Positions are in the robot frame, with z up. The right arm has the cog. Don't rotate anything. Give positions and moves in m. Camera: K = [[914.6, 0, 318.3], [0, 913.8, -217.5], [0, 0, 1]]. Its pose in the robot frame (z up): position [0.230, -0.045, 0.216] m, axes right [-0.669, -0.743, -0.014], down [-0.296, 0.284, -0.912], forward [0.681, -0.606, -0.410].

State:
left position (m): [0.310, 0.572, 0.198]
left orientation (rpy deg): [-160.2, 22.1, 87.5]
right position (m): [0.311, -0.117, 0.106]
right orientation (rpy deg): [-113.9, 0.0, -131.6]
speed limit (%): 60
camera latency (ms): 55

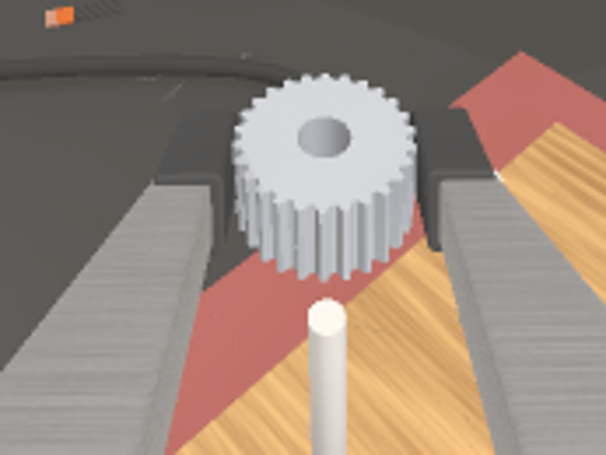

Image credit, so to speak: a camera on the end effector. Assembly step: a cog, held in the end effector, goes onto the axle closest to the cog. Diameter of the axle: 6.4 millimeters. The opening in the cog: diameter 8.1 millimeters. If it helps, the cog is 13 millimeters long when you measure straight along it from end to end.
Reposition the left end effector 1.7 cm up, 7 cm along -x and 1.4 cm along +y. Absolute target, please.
[0.240, 0.586, 0.215]
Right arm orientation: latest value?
[-113.9, 0.0, -131.6]
